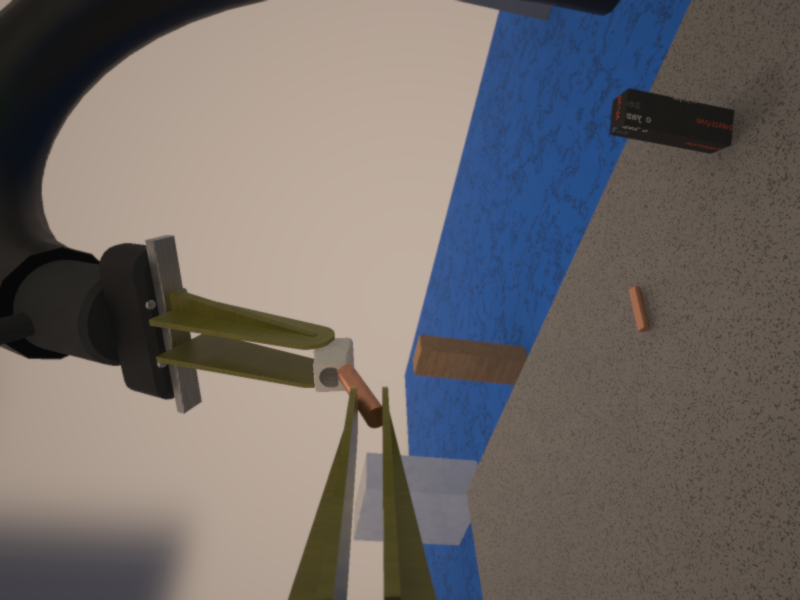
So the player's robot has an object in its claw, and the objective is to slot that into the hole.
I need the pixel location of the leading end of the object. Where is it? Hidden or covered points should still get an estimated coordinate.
(347, 373)
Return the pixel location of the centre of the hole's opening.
(330, 377)
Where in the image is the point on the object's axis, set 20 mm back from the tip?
(362, 395)
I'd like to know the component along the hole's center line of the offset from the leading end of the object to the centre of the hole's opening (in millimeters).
1
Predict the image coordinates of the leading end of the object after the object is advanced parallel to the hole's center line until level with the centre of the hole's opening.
(347, 371)
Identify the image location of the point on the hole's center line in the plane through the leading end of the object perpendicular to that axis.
(330, 379)
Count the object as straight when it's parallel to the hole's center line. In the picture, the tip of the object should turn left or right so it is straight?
right
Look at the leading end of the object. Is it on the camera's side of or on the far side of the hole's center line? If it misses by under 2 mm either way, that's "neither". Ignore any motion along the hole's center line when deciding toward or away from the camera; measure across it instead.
camera's side
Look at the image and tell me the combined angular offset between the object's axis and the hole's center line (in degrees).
22
